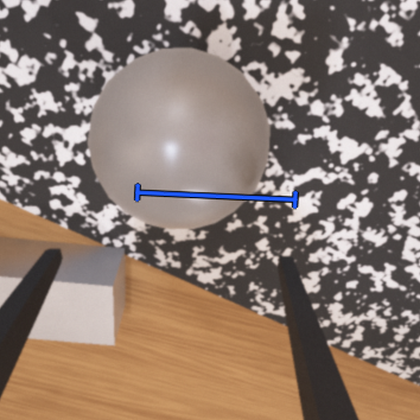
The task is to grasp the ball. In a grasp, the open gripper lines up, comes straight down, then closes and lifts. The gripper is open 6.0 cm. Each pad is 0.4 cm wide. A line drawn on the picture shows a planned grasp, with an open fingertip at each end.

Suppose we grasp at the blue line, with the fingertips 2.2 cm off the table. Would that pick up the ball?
No.
